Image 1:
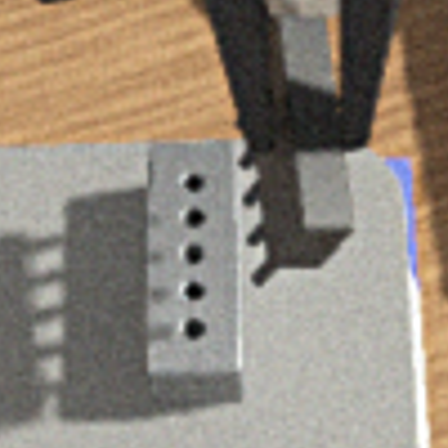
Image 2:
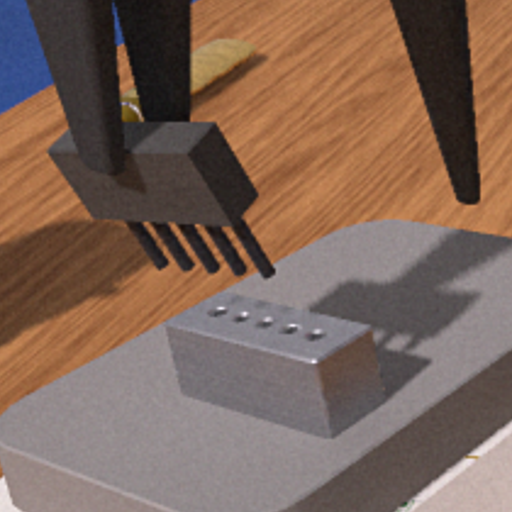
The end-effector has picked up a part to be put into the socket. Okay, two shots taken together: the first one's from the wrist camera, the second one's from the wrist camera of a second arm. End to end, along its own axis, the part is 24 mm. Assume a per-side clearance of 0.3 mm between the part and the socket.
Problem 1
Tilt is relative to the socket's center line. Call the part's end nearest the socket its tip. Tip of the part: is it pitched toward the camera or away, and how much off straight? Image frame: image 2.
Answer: Away, 12°
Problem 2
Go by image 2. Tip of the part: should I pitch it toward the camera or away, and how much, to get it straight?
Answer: Toward, 12°
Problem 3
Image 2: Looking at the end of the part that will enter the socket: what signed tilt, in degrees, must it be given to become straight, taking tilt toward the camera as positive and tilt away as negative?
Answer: 12°
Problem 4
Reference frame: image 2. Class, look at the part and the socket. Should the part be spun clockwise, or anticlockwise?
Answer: clockwise
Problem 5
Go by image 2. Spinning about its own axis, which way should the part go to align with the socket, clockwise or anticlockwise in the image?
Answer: It should go clockwise.
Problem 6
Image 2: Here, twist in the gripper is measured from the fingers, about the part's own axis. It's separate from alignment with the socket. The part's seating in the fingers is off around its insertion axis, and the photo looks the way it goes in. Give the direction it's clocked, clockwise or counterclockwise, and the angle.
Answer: counterclockwise, 5°
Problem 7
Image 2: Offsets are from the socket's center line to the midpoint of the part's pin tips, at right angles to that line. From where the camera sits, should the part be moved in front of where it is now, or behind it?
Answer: behind
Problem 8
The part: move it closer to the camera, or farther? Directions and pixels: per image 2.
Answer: Farther
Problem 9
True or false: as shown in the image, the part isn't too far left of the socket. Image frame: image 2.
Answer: False
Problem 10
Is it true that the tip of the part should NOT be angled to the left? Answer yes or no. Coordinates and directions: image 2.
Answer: no
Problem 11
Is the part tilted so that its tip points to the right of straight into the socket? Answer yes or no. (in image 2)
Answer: yes
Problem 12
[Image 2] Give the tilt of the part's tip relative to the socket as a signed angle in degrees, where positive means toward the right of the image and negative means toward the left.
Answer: +17°
